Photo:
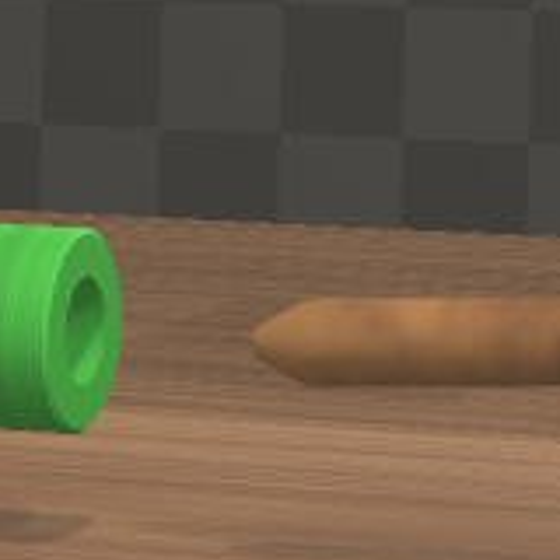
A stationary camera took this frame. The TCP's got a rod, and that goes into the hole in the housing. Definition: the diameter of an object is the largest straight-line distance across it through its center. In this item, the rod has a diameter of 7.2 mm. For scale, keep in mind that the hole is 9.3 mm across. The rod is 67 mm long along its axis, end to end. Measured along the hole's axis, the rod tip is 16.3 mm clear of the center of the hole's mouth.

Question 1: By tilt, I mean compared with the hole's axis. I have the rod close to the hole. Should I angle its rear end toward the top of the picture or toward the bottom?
Bottom

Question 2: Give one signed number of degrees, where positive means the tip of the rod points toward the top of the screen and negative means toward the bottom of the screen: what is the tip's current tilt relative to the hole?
-3

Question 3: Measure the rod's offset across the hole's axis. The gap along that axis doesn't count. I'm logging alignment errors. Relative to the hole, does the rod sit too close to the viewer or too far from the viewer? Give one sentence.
It sits too close to the viewer.

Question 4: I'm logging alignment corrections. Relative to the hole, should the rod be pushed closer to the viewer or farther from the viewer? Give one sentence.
It should be pushed farther from the viewer.

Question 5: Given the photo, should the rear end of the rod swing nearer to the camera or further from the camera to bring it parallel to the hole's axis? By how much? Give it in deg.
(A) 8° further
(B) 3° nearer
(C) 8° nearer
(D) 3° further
C
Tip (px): (256, 343)
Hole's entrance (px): (85, 331)
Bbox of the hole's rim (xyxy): [64, 277, 105, 385]
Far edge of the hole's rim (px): (104, 332)
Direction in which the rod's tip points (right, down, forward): [-0.98, 0.03, 0.18]
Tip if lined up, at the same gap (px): (262, 341)
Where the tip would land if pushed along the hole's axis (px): (78, 332)
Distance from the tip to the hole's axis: 2 mm
